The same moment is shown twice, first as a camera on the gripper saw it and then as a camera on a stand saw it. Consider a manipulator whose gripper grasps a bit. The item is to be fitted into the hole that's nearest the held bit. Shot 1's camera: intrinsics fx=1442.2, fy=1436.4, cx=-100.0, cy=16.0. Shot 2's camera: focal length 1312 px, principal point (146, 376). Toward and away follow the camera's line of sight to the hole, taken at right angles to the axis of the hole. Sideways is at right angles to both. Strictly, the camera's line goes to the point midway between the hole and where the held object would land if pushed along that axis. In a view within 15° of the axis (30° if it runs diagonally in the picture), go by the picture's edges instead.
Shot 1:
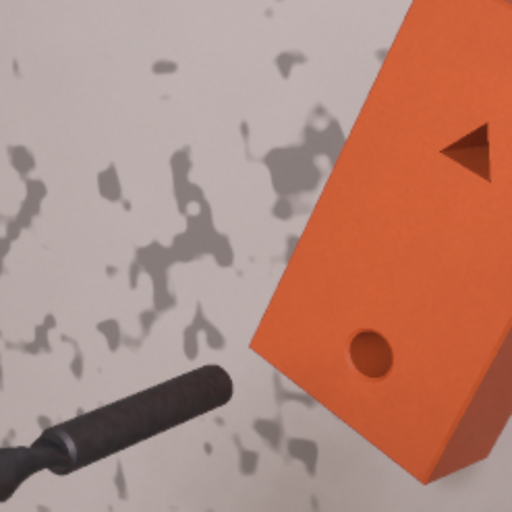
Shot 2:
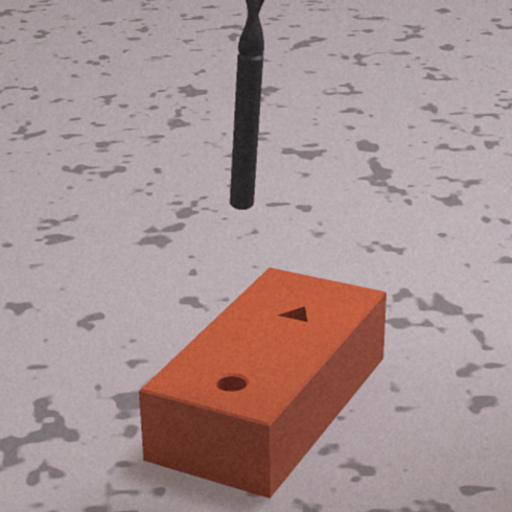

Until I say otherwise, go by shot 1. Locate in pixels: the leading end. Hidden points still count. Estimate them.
(217, 384)
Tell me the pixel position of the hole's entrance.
(368, 355)
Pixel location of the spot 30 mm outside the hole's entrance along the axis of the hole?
(246, 392)
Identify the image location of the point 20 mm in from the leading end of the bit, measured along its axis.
(121, 424)
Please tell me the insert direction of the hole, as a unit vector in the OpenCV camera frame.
[0.74, 0.00, 0.68]
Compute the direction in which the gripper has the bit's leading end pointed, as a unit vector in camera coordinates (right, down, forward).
[0.69, -0.04, 0.73]
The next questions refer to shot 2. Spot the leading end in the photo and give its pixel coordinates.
(241, 205)
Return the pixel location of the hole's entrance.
(231, 382)
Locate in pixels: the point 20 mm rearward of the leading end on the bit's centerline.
(247, 113)
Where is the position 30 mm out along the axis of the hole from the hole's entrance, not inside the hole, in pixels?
(228, 258)
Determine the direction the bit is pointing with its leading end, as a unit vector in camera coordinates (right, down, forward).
[-0.01, 0.83, 0.56]
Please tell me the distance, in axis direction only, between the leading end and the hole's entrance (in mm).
40
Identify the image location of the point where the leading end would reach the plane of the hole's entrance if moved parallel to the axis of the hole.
(244, 373)
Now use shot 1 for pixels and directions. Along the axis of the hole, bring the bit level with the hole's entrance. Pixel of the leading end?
(387, 334)
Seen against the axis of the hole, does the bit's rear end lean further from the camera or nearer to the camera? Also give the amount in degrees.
2.8° nearer
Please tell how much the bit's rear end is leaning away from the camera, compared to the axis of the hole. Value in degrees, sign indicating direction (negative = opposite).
-2.8
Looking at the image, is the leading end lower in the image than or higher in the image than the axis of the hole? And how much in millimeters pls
2 mm higher
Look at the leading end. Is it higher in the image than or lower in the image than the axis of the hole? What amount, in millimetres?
2 mm higher
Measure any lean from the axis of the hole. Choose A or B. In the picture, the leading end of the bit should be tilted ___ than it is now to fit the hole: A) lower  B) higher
A
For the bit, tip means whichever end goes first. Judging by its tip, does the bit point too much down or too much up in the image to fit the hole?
up
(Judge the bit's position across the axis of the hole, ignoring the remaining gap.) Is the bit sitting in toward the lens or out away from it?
in
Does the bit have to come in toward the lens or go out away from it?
out
